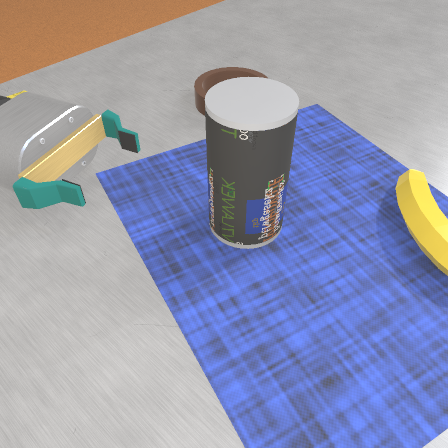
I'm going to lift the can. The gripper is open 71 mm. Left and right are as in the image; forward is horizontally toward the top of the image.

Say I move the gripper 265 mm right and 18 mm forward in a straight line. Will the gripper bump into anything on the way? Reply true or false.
true
